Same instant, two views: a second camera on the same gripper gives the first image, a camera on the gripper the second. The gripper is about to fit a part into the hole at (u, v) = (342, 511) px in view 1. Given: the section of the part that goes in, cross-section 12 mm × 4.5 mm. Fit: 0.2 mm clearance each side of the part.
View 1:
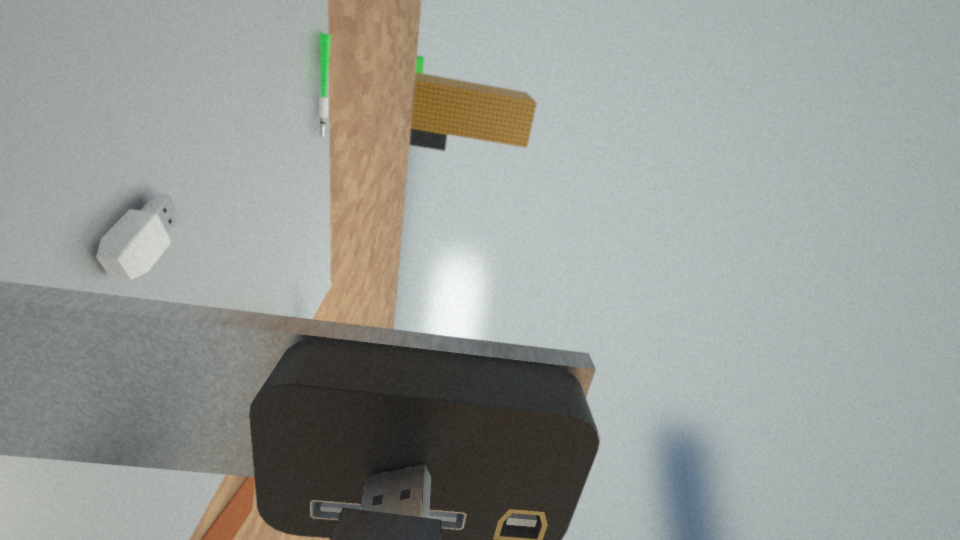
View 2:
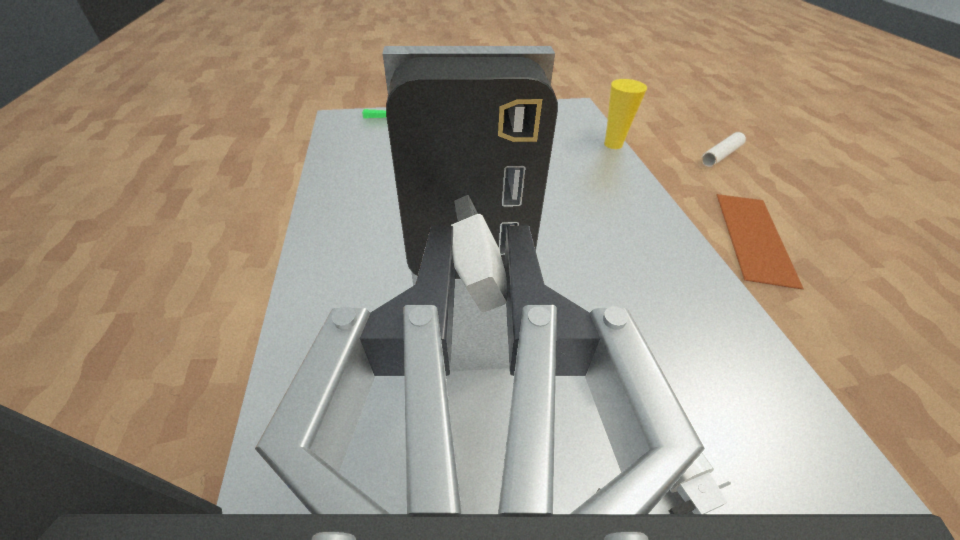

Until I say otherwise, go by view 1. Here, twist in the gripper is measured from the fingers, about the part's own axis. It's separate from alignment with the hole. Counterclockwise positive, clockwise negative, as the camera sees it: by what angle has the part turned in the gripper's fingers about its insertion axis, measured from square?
22°
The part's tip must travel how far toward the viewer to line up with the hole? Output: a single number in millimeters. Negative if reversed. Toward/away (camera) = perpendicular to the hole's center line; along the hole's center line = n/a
-13.3
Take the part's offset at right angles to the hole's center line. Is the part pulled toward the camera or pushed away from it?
pulled
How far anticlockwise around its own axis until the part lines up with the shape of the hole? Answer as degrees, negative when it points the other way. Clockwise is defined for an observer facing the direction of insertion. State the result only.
-23
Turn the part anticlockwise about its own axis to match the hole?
No
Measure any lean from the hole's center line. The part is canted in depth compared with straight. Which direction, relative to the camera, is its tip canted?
Toward the camera
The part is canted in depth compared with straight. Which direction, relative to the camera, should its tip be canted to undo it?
Away from the camera
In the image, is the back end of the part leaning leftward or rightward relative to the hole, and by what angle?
Rightward, 3°
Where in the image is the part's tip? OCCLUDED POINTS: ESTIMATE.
[398, 476]
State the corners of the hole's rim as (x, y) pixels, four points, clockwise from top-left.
[312, 501], [373, 506], [372, 521], [312, 516]
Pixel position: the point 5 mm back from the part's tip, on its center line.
[395, 500]
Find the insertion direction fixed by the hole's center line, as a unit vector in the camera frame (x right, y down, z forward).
[-0.03, -0.42, 0.91]
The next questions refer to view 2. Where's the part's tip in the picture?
[469, 213]
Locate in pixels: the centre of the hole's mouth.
[508, 238]
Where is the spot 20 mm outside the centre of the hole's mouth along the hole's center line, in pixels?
[517, 286]
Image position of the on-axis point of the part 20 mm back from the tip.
[478, 257]
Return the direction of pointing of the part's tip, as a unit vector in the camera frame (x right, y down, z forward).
[-0.14, -0.67, 0.73]
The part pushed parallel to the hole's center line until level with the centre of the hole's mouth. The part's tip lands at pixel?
[468, 212]
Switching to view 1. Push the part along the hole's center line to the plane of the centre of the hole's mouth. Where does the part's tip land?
[399, 474]
